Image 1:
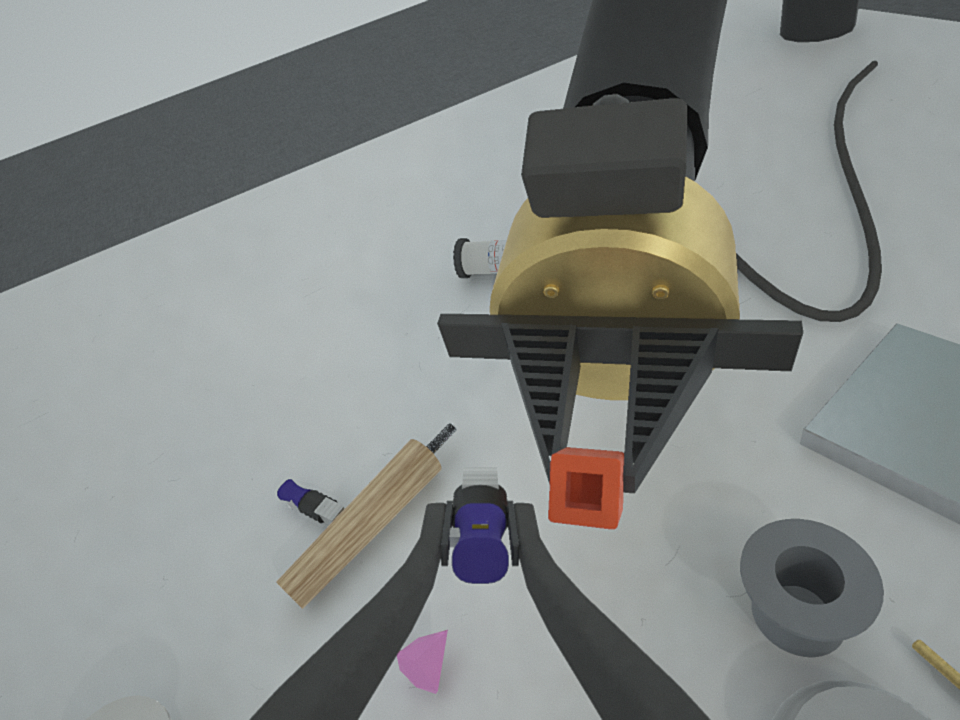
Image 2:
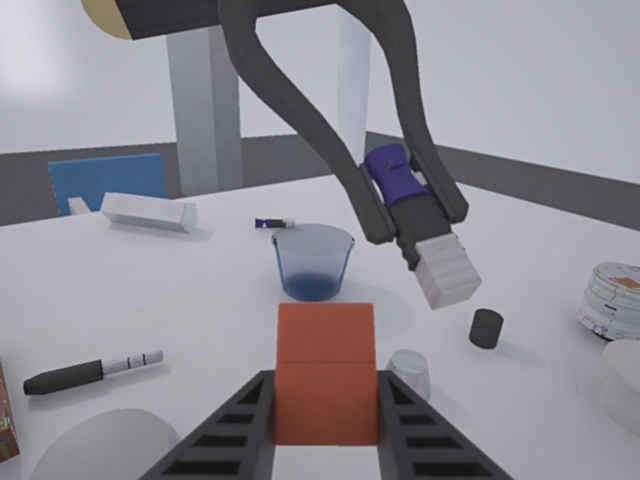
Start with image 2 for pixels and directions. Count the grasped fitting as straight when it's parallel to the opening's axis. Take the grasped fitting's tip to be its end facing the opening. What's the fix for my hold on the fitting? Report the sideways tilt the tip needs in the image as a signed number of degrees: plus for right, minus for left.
-19°
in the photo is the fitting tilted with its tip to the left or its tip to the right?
right
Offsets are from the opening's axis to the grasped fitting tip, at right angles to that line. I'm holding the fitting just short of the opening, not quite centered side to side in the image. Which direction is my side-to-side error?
Rightward.
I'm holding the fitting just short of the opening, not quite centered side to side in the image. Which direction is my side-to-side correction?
Leftward.
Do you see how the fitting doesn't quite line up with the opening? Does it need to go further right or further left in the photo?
It needs to go further left.
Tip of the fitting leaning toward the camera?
Yes
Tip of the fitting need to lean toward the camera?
No
